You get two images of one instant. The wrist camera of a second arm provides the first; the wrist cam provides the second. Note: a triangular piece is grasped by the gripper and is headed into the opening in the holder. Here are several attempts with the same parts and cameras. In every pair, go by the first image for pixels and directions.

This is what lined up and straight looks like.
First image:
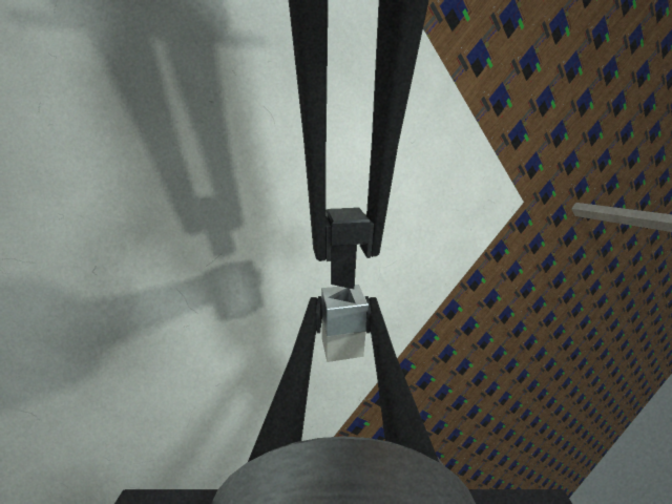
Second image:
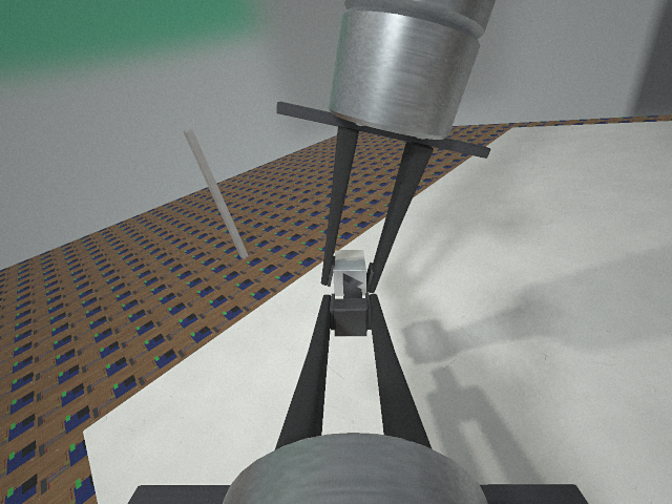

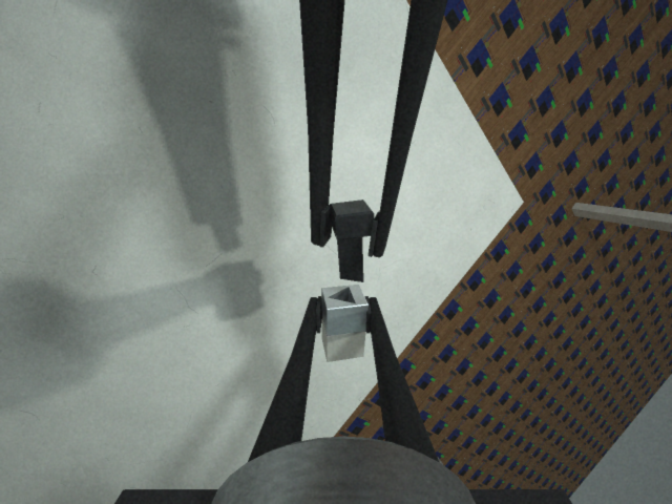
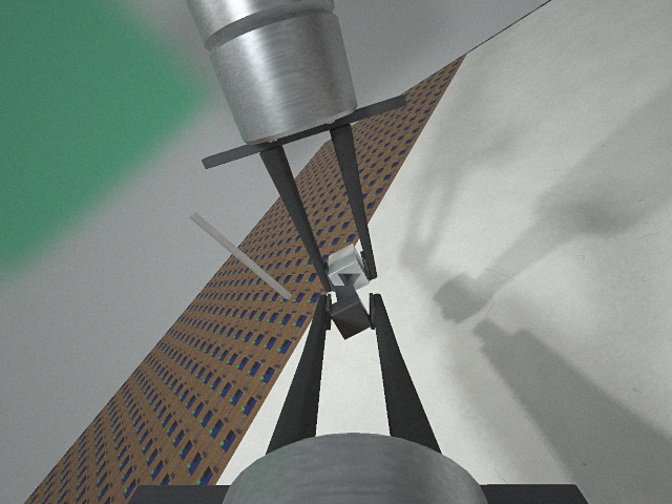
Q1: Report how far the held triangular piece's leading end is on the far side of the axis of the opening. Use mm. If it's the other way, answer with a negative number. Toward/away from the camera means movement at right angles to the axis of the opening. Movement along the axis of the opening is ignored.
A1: +1.7
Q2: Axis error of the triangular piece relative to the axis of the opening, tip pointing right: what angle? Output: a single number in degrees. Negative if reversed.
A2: +5
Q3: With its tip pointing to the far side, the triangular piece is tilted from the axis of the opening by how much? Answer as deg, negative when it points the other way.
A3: +1
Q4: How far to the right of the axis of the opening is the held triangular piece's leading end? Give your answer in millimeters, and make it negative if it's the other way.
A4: +5.3
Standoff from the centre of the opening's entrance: 12.6 mm
